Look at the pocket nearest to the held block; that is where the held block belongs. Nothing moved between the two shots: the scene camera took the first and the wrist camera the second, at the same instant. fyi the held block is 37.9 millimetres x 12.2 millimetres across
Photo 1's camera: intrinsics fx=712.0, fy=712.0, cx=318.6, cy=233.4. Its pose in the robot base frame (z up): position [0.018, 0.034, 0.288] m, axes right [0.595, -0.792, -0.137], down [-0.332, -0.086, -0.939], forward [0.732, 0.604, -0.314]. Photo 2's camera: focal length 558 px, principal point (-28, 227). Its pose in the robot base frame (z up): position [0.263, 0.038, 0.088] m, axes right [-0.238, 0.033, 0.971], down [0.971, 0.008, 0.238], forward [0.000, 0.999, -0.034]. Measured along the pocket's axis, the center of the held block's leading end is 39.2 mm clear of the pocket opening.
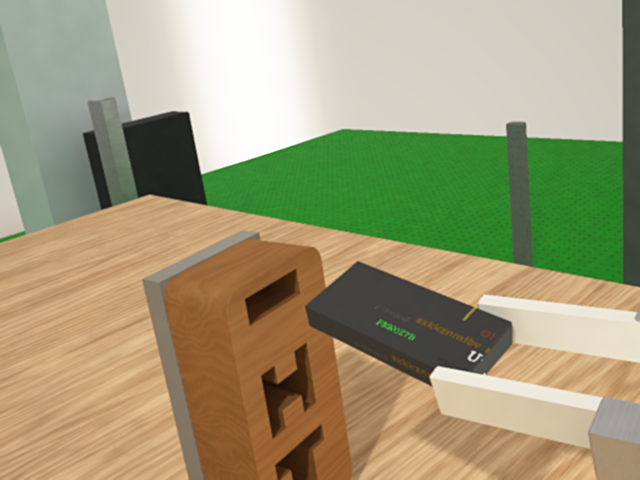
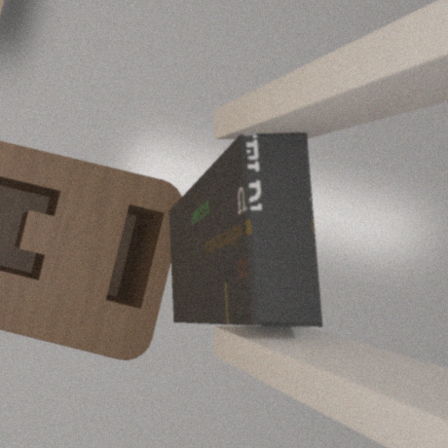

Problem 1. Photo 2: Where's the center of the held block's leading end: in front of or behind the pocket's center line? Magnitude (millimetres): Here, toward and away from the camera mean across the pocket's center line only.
Behind, 8.4 mm
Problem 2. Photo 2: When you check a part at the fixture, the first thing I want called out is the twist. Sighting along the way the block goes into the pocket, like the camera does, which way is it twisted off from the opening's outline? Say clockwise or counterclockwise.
counterclockwise
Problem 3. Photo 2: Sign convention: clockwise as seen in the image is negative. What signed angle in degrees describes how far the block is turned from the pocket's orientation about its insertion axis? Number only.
14
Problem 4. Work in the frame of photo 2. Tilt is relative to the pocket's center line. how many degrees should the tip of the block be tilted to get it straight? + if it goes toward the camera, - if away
+9°
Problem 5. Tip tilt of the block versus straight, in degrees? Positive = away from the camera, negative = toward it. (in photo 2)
+9°
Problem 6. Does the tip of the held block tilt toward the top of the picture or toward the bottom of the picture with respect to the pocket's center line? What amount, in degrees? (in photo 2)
Down, 7°
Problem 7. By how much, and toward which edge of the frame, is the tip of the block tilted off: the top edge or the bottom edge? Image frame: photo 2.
7° toward the bottom edge
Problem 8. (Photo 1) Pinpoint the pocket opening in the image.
(273, 296)
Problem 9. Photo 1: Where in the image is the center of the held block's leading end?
(332, 292)
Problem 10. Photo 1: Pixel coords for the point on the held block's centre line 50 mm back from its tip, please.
(419, 330)
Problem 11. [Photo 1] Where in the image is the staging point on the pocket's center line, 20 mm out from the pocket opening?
(304, 302)
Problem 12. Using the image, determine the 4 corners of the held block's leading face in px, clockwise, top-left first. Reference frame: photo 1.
(305, 305), (355, 262), (358, 279), (309, 323)
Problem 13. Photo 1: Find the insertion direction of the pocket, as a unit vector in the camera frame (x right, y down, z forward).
[-0.79, -0.09, 0.60]
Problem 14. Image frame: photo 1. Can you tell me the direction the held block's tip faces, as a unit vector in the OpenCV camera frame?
[-0.73, -0.28, 0.62]
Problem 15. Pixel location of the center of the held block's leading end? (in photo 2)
(189, 265)
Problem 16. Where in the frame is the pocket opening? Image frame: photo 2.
(135, 256)
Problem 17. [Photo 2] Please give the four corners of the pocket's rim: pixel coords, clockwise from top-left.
(129, 204), (164, 212), (140, 308), (105, 300)
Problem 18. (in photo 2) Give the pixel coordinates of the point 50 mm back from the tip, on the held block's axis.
(231, 247)
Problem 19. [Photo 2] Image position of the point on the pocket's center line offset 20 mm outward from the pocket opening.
(148, 258)
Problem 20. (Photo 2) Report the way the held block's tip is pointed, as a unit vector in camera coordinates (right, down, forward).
[0.17, 0.16, 0.97]
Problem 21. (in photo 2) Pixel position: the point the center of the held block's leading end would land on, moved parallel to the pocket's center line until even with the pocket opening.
(155, 260)
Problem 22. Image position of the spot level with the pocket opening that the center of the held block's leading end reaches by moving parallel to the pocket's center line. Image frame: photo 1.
(270, 281)
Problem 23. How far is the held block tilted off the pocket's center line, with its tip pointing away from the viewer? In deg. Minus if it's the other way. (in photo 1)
1
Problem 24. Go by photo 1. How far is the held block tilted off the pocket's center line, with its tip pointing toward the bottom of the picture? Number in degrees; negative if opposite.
-12
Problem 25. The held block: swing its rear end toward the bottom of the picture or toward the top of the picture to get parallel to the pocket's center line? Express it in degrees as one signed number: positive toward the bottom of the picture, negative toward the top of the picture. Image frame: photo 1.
-12
